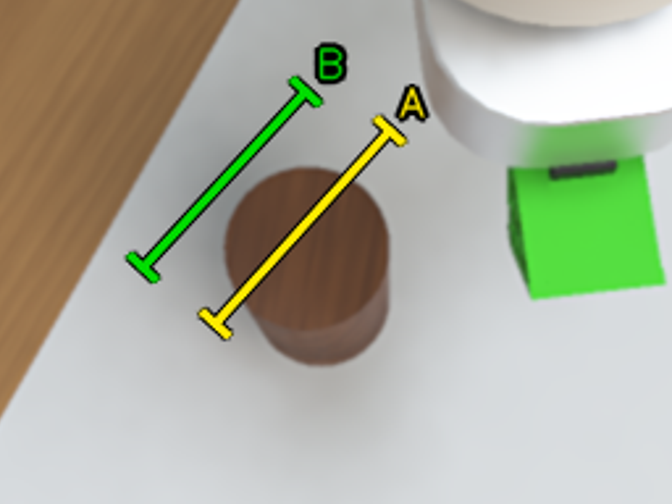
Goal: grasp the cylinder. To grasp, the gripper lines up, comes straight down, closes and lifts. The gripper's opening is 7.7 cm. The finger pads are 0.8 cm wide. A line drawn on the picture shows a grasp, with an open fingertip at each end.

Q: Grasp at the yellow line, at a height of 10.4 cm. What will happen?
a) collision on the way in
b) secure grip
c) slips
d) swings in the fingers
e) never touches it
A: e
